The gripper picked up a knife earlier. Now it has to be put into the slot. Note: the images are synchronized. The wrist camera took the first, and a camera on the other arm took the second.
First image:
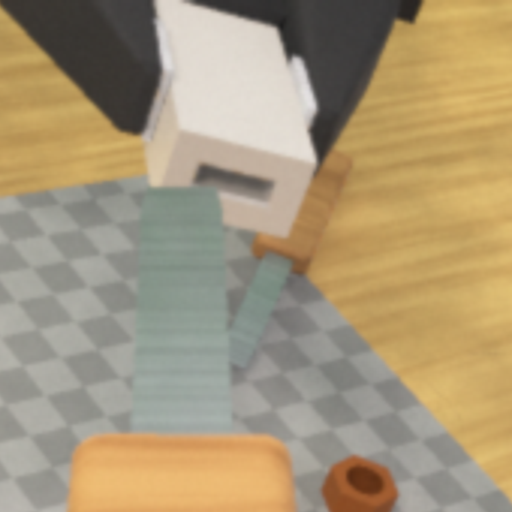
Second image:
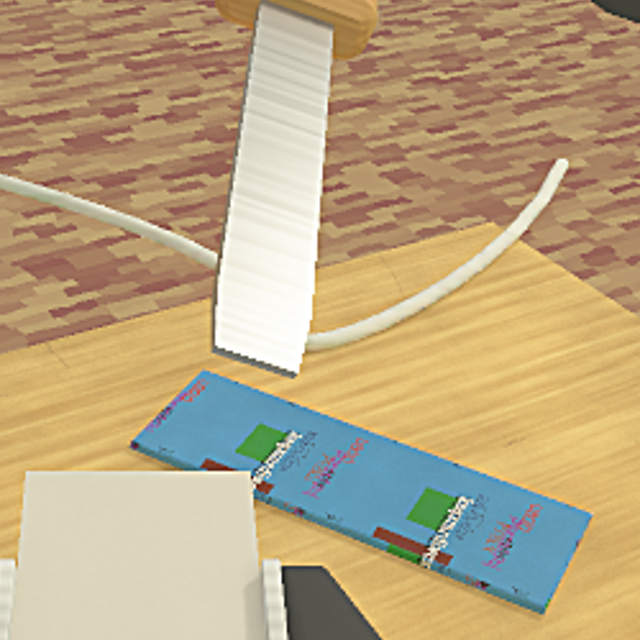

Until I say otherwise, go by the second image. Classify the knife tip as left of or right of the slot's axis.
right
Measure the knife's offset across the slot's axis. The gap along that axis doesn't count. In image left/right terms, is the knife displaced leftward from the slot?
No
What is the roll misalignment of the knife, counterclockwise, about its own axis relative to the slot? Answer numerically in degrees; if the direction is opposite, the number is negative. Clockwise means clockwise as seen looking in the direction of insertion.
17.5
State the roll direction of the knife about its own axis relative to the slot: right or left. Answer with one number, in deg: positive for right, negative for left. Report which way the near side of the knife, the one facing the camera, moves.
17.5
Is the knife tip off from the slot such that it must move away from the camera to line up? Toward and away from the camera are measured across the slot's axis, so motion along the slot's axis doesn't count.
yes
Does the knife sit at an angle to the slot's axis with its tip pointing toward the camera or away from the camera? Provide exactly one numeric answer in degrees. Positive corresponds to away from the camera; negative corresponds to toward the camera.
4.9
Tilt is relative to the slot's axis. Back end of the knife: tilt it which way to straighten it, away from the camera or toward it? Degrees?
Away from the camera, 4.9°
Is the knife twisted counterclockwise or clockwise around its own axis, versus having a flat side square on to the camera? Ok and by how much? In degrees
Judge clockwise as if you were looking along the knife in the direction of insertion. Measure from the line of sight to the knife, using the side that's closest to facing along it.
counterclockwise, 15.9°
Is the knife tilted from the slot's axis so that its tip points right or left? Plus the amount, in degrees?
left, 8.2°
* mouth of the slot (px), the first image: (235, 185)
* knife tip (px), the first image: (181, 190)
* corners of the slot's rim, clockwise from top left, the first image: (200, 165), (276, 184), (268, 204), (193, 186)
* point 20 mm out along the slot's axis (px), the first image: (253, 266)
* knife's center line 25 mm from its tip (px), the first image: (181, 278)
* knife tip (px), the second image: (254, 362)
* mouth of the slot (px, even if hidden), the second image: (138, 518)
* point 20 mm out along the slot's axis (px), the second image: (138, 382)
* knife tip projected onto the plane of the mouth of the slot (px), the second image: (266, 471)
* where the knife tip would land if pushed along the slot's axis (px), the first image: (169, 127)
